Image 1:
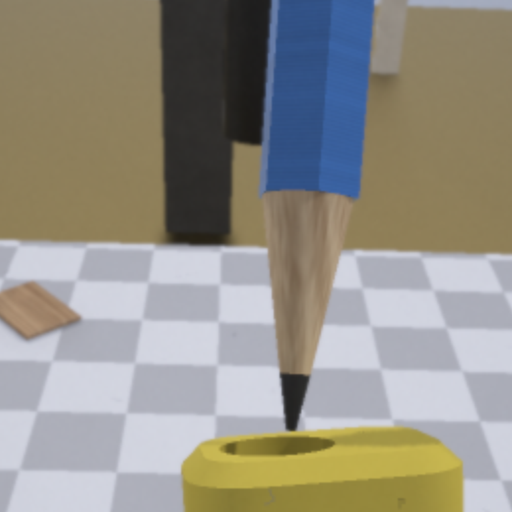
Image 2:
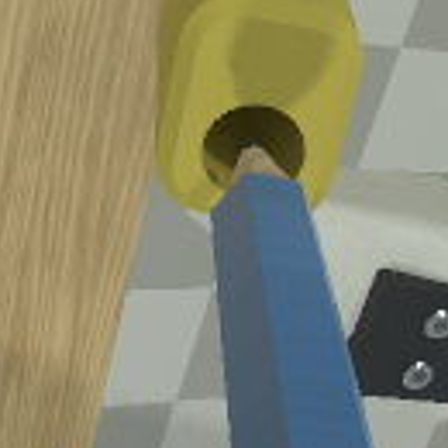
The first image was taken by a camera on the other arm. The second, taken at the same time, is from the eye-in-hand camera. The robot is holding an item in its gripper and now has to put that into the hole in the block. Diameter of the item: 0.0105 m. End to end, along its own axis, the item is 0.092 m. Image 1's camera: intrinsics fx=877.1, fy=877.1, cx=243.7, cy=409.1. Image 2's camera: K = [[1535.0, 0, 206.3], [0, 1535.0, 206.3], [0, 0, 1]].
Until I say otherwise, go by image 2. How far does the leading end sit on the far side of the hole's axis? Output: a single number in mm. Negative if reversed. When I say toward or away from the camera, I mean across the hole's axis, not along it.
-2
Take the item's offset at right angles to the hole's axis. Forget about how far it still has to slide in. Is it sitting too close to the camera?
Yes
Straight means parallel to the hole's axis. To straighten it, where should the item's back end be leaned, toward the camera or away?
It should be leaned away from the camera.
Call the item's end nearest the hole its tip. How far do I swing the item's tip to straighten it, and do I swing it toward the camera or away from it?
7°, toward the camera
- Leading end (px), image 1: (291, 430)
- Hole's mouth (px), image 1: (277, 445)
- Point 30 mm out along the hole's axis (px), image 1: (261, 136)
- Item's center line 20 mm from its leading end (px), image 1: (305, 229)
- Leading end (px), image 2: (250, 143)
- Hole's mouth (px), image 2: (253, 152)
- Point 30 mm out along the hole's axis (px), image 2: (269, 293)
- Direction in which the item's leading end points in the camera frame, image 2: [-0.03, -0.36, 0.93]
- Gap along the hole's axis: 1 mm
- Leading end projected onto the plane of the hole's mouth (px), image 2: (249, 138)
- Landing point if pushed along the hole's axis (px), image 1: (291, 443)
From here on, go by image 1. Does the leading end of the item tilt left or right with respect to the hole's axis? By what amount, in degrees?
7° left
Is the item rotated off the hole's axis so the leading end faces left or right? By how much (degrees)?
7° left
